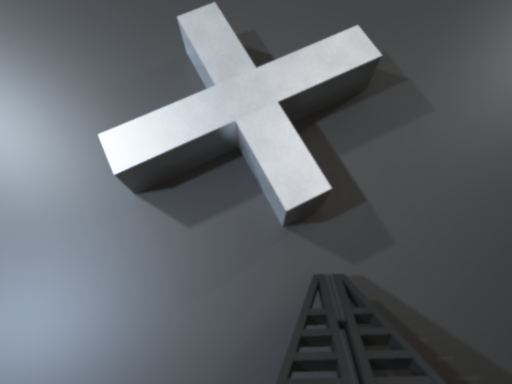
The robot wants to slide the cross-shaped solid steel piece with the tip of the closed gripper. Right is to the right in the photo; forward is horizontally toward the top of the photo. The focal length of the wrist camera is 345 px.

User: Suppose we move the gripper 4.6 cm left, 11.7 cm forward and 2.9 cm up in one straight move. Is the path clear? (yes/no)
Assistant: no

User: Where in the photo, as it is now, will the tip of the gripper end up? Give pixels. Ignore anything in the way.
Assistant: [218, 4]
